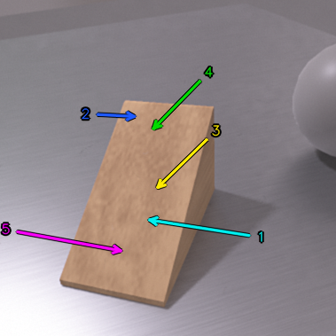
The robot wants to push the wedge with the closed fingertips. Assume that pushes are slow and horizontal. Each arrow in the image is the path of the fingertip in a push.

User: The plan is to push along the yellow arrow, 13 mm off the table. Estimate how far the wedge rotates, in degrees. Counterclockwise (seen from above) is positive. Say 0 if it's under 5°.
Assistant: 0
